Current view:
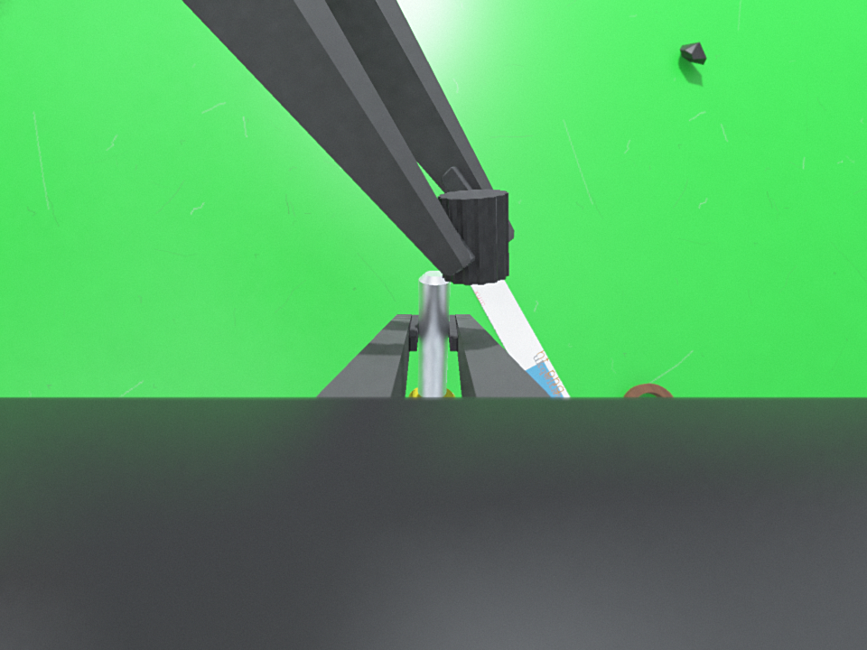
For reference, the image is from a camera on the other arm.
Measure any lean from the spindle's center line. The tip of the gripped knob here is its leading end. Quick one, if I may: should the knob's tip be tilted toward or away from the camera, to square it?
Away

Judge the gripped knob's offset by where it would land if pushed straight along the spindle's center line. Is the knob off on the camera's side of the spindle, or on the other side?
the camera's side

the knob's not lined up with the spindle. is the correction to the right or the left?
to the left

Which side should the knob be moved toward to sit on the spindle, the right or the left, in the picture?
left

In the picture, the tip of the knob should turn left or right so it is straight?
left
